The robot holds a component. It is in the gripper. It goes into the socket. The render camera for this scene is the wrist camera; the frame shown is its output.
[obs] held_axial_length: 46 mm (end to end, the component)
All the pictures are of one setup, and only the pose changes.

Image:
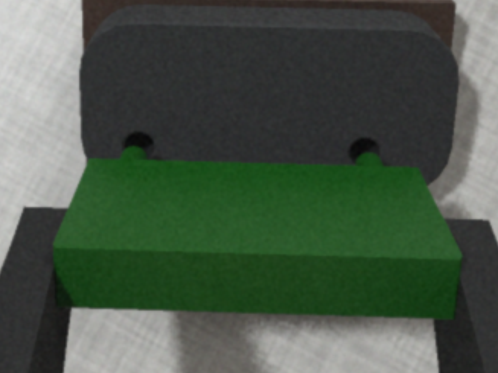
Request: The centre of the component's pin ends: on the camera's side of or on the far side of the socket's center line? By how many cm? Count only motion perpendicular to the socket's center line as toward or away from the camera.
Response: camera's side, 0.03 cm
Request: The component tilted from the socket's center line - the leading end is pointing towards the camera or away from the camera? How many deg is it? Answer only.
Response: 0 degrees
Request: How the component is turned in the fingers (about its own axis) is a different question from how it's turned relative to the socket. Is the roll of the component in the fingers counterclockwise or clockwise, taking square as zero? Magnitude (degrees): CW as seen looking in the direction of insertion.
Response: 0 degrees
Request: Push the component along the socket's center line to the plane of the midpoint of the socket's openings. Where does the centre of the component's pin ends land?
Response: (250, 148)

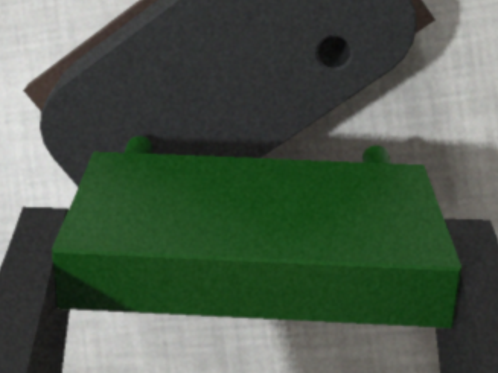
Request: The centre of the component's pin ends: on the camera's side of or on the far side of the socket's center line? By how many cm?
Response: far side, 0.57 cm
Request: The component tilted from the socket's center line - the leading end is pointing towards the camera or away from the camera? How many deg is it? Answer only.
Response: towards, 3 degrees
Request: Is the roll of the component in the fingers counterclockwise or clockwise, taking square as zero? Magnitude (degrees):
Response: 0 degrees
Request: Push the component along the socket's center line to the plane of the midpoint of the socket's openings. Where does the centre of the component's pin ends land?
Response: (256, 147)

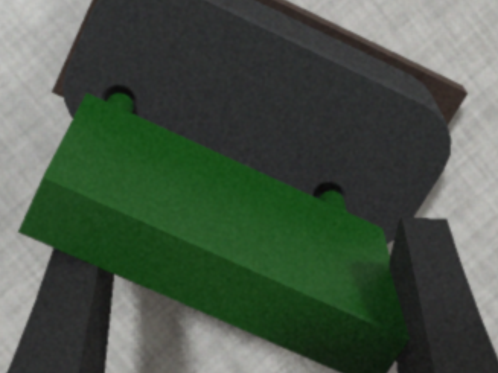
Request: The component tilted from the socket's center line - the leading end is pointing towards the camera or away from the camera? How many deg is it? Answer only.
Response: 0 degrees
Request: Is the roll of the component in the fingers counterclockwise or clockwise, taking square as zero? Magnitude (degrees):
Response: clockwise, 25 degrees
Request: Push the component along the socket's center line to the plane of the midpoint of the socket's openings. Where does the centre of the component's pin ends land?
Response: (227, 150)

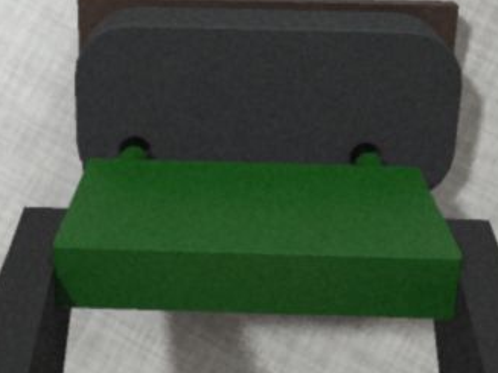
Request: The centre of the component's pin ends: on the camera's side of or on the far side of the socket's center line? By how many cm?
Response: 0.00 cm
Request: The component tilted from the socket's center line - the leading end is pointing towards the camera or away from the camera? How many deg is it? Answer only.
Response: 0 degrees
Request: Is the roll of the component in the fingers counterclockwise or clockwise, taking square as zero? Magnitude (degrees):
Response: 0 degrees
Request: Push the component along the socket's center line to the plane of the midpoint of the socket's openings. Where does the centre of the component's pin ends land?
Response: (250, 155)
